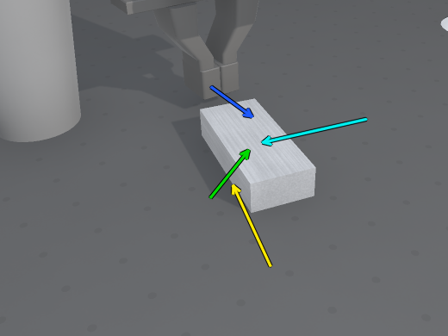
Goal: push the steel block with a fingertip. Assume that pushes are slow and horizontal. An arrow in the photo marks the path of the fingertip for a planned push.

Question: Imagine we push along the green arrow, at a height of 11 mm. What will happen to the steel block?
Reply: It slides, and turns counterclockwise by about 10° (seen from above).
